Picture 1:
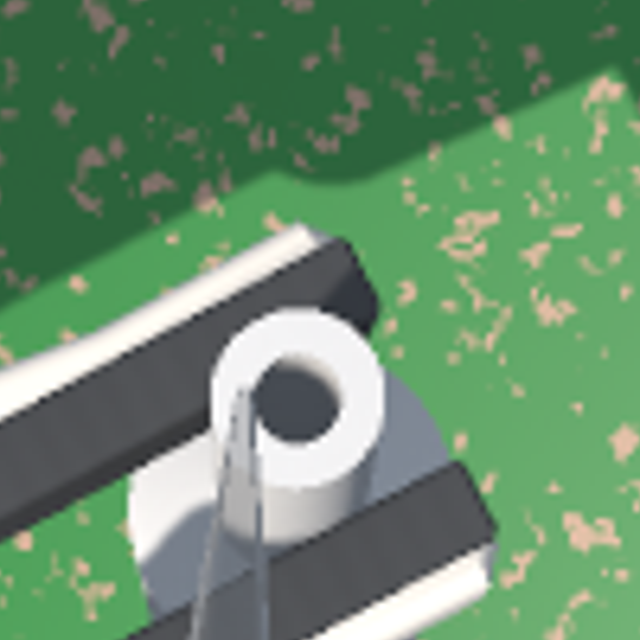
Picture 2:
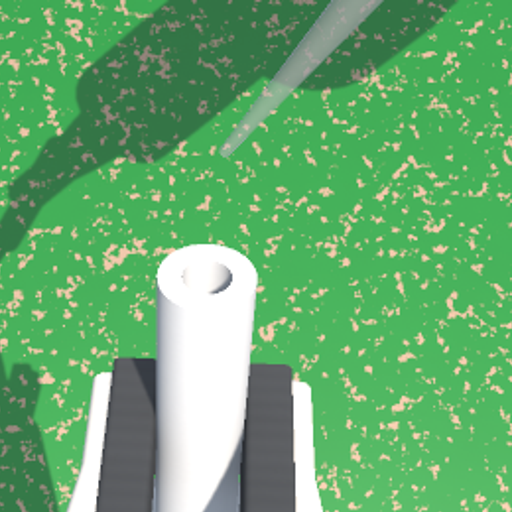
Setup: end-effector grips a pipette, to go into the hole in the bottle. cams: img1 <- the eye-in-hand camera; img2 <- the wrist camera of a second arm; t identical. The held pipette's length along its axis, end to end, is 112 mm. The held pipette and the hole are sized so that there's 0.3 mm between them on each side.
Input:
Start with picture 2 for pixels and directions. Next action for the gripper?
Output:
Swing the pipette's back end 26.1° left and 16.3° to the far side, pivoting on its tip. Shift the pipette 1.1 mm left and 4.2 mm to the far side. Then guide it straight in.

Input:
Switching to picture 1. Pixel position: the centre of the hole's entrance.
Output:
(297, 399)

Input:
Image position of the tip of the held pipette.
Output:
(245, 394)

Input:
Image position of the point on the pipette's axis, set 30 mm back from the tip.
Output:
(231, 608)

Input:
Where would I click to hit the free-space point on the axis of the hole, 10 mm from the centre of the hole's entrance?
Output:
(298, 371)

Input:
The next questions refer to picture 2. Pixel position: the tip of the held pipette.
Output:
(223, 152)

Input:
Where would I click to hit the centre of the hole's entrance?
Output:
(207, 277)

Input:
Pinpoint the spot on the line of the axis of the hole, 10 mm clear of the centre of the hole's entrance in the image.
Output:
(210, 204)

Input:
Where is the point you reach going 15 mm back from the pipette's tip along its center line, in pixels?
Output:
(306, 57)

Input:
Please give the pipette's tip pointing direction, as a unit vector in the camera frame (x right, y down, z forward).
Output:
[-0.43, 0.33, 0.84]

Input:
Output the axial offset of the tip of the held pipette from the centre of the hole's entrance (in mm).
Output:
19.7 mm

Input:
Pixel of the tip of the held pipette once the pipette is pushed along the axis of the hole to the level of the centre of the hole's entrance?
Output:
(215, 303)

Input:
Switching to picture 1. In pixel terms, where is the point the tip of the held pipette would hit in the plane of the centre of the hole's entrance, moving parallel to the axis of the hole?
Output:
(246, 446)
